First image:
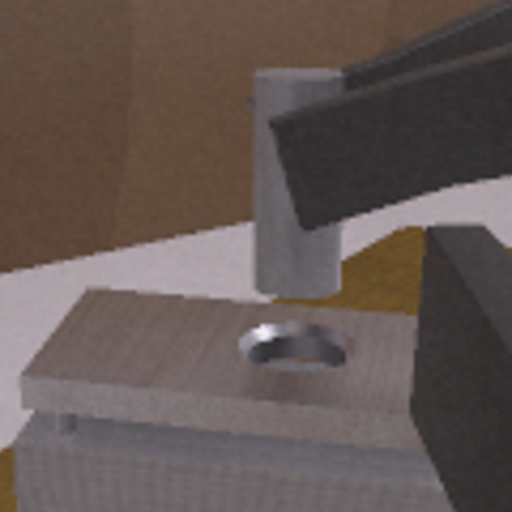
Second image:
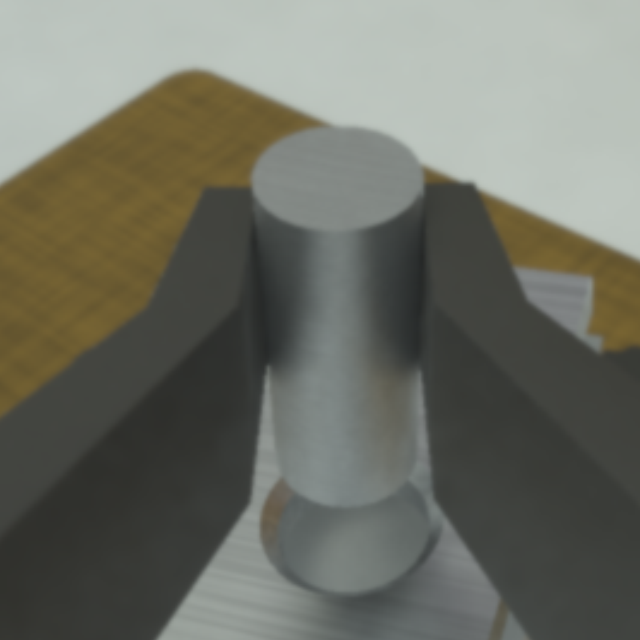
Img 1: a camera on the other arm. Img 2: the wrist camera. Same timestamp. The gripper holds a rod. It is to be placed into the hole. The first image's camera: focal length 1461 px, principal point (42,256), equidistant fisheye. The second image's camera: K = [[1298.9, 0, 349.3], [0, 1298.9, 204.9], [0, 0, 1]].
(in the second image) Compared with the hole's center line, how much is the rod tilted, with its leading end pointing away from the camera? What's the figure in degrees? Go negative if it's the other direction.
1
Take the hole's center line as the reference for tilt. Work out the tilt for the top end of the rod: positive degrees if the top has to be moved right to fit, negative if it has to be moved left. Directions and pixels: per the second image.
-6°
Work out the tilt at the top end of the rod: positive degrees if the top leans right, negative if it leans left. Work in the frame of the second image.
+6°
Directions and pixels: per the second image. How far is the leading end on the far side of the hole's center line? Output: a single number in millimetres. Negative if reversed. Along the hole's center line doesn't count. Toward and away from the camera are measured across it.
0.2
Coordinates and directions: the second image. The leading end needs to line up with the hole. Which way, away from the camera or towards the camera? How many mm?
0.2 mm towards
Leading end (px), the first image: (297,286)
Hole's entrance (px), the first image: (297,346)
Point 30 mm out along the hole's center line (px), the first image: (303,185)
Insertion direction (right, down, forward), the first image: [0.03, 0.94, 0.35]
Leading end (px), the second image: (346,449)
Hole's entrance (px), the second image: (351,516)
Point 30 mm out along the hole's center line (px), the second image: (313,328)
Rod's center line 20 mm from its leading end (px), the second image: (342,316)
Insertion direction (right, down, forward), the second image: [0.13, 0.77, 0.62]
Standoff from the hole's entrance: 11.2 mm
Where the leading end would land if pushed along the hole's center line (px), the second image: (358,513)
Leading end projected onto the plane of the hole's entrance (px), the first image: (295,344)
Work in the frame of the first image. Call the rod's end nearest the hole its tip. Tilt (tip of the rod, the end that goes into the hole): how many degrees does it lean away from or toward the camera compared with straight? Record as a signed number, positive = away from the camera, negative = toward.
-6°
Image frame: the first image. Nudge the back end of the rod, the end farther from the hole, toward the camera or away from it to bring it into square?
Toward the camera
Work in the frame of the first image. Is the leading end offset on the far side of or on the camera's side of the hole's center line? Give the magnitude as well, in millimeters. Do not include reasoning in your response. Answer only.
0.8 mm to the far side
